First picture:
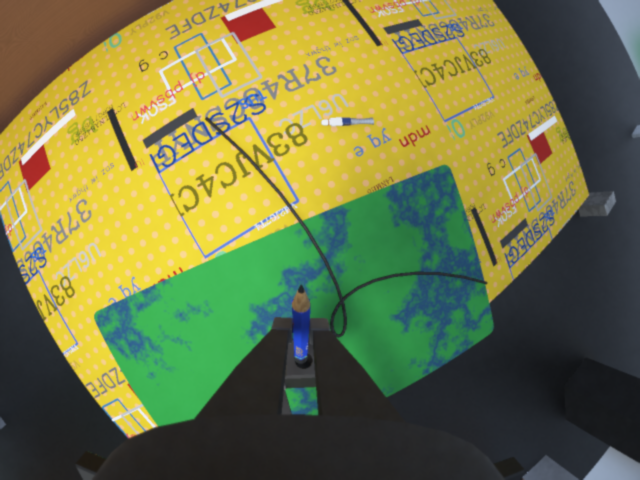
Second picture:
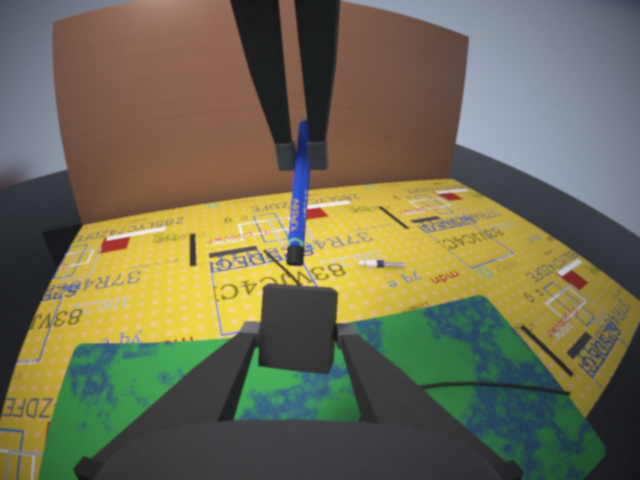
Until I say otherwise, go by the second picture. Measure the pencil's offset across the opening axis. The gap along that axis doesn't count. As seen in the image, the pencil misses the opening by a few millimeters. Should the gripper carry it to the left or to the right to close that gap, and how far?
To the right, 3 mm
